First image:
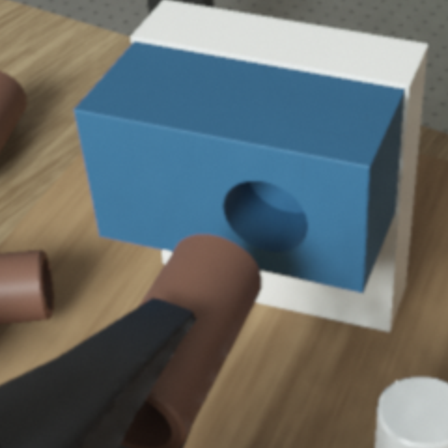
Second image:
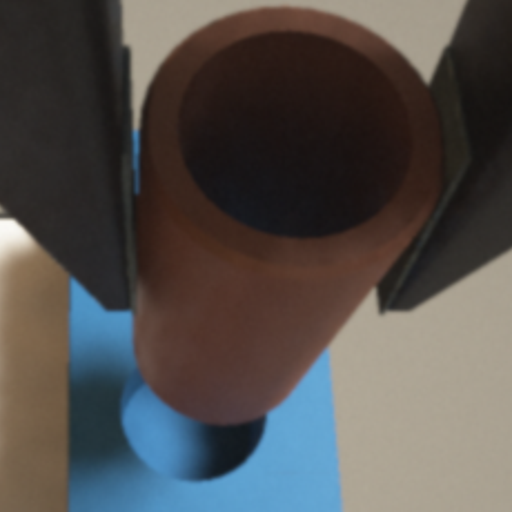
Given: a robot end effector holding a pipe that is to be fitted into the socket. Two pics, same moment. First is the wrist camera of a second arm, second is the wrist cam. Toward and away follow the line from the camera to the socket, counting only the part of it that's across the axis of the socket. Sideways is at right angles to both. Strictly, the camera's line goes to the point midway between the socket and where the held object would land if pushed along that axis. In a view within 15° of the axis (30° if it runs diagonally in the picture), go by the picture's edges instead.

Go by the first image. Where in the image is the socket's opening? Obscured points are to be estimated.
(265, 217)
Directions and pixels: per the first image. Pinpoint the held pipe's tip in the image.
(217, 271)
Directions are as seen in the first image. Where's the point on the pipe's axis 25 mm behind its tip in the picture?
(185, 327)
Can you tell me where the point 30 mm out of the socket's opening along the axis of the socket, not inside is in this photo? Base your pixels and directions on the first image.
(232, 276)
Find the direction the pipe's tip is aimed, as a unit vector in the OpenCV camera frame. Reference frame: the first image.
[0.27, -0.67, 0.69]
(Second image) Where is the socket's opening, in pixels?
(194, 408)
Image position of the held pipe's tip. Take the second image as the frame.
(220, 338)
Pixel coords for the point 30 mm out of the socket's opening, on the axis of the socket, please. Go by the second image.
(209, 365)
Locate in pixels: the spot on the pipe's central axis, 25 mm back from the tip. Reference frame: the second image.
(242, 279)
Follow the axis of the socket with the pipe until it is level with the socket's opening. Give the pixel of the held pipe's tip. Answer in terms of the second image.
(203, 387)
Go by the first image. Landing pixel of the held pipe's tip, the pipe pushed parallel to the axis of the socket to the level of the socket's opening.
(252, 210)
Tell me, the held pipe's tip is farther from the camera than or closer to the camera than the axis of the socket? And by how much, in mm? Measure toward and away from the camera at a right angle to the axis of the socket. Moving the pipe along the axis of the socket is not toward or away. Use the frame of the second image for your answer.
5 mm farther
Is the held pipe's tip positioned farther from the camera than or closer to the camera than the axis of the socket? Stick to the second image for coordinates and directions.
farther
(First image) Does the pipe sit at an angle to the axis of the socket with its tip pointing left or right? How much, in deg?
0°
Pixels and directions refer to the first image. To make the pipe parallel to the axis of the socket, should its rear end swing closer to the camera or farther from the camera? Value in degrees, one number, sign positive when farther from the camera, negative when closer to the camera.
0
